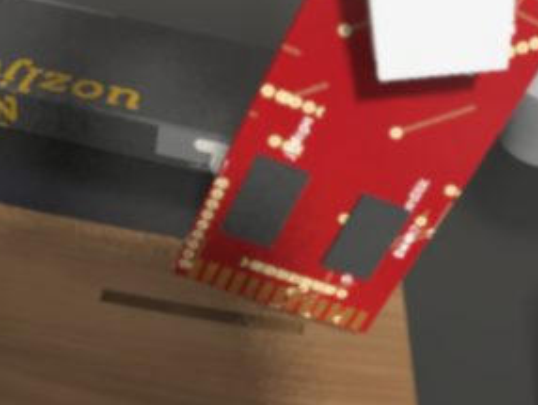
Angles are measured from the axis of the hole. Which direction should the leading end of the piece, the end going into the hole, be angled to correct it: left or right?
right
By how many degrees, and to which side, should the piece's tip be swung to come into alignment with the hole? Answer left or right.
14 degrees, right
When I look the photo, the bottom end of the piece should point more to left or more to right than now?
right
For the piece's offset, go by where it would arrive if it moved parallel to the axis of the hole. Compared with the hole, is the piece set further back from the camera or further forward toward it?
Further forward
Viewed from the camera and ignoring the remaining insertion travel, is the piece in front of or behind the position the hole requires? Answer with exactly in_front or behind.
in_front
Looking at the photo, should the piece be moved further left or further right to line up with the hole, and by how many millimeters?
Further left, 9.2 mm
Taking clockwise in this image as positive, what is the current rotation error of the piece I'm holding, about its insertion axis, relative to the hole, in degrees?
-2°
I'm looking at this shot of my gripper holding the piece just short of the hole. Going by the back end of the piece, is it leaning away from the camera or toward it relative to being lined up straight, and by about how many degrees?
Away from the camera, 4°
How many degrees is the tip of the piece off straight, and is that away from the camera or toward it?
4°, toward the camera
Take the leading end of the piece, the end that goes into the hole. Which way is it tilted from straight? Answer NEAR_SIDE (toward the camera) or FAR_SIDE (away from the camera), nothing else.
NEAR_SIDE
